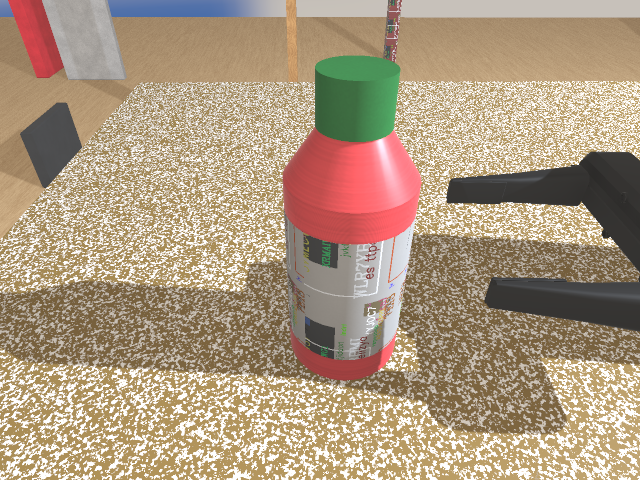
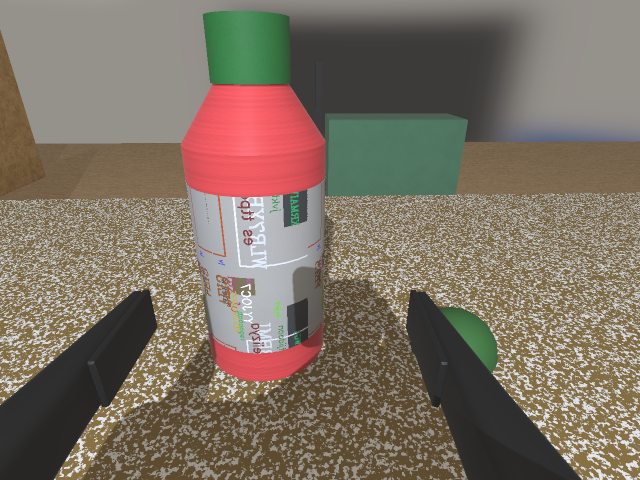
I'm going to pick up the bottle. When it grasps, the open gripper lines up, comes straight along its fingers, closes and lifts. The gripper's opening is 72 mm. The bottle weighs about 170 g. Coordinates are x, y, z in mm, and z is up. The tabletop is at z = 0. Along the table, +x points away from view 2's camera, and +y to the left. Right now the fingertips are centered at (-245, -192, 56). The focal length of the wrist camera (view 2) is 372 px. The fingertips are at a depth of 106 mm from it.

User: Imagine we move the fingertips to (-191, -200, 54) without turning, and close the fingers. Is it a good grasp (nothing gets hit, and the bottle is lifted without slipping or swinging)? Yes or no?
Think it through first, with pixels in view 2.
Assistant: Open fingertips: (225, 237) and (396, 237)
Their height above the table: 54 mm
Way in: a finger hits the bottle at (209, 246).
Answer: No
